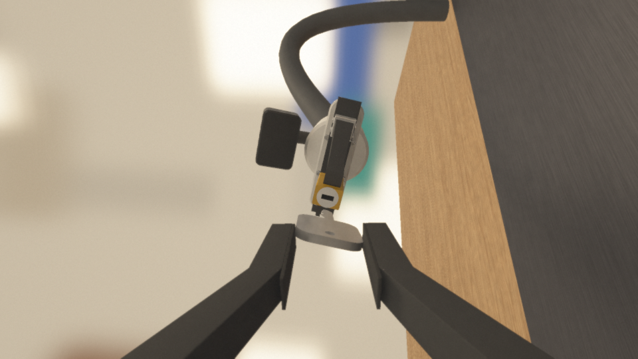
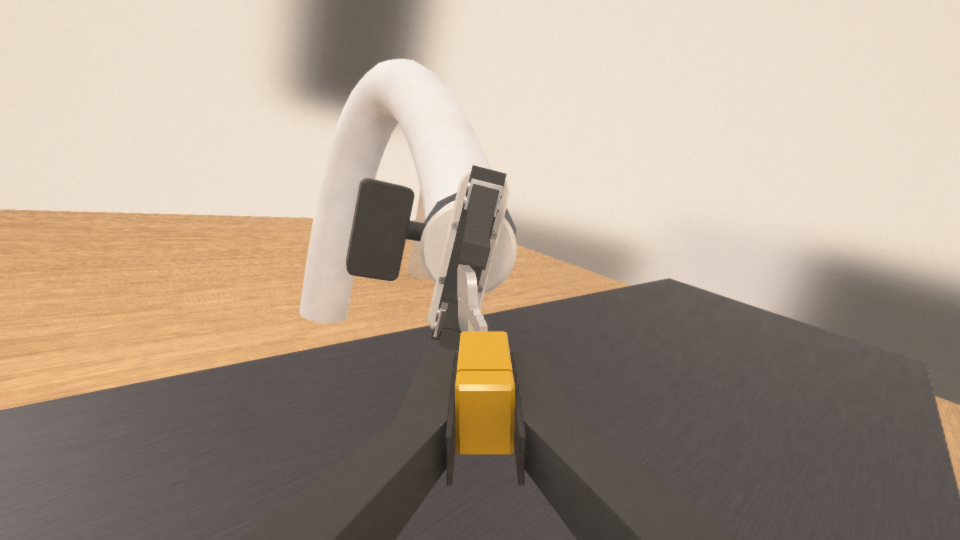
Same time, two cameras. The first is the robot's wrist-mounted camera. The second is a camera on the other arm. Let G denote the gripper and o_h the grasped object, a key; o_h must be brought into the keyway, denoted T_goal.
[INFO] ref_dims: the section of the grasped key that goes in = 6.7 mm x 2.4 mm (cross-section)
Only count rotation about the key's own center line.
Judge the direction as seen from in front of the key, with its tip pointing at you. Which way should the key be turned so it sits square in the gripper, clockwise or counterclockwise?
Clockwise

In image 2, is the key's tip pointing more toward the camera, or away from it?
Toward

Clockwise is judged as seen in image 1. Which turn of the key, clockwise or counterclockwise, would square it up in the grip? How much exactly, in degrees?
Counterclockwise, 14 deg

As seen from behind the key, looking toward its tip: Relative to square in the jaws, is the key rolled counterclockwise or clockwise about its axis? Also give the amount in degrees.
Clockwise, 14 deg
